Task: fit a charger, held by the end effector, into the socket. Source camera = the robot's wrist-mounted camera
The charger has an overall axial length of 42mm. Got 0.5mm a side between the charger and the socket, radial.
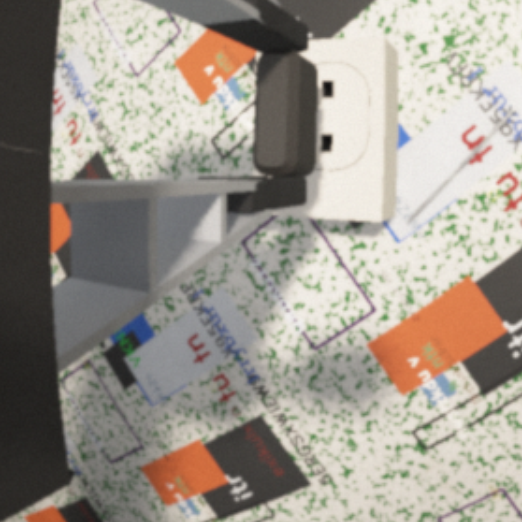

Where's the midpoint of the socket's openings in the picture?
[327, 115]
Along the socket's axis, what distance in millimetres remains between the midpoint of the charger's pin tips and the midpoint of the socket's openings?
15.8 mm
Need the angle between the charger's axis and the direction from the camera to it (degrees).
20
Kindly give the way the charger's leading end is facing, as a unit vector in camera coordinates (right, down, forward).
[0.39, 0.07, 0.92]
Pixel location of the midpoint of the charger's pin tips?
[317, 126]
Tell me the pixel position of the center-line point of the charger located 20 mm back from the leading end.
[297, 119]
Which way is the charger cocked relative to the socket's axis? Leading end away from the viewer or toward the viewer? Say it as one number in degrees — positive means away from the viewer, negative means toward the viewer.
0
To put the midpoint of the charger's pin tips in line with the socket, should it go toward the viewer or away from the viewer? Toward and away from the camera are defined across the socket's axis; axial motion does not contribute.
Away
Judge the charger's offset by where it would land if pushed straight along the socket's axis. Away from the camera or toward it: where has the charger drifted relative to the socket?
Toward it
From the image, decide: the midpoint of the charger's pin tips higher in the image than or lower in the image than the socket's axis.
Lower
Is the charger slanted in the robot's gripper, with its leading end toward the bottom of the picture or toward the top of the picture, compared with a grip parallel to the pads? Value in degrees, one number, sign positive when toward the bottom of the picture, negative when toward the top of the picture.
2
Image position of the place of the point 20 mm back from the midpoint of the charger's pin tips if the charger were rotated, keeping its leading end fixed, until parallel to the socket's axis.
[297, 121]
